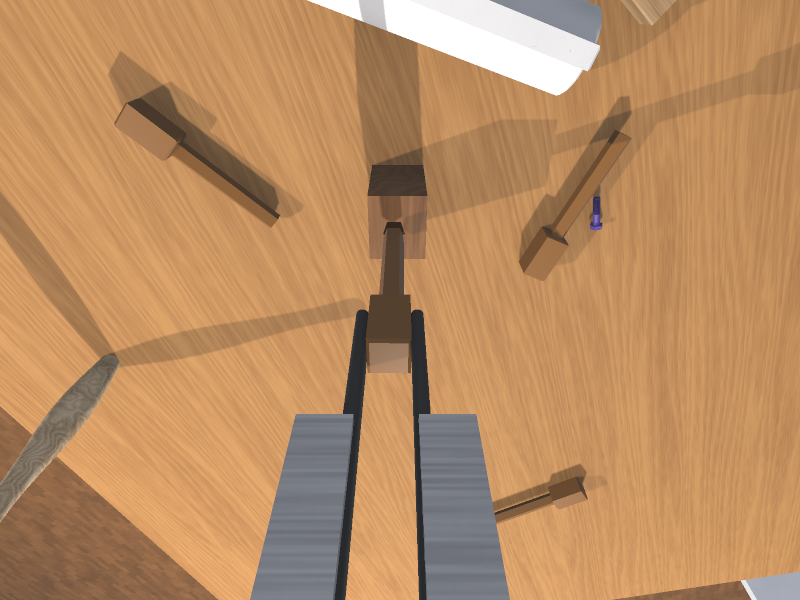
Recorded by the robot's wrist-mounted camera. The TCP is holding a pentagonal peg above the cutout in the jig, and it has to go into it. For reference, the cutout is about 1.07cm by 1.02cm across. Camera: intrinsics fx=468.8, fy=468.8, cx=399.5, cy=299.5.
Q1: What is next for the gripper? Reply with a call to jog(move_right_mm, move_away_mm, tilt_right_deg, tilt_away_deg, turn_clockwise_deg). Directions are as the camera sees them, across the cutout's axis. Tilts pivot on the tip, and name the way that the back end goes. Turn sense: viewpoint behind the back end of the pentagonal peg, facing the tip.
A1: jog(0.1, 0.0, 0, 0, 0)
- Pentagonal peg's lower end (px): (393, 235)
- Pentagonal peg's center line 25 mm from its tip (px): (392, 260)
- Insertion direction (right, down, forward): [0.00, -0.55, 0.84]
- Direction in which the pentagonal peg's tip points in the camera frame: [0.01, -0.55, 0.84]
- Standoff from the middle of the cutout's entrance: 5.9 mm
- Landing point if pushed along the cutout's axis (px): (393, 230)
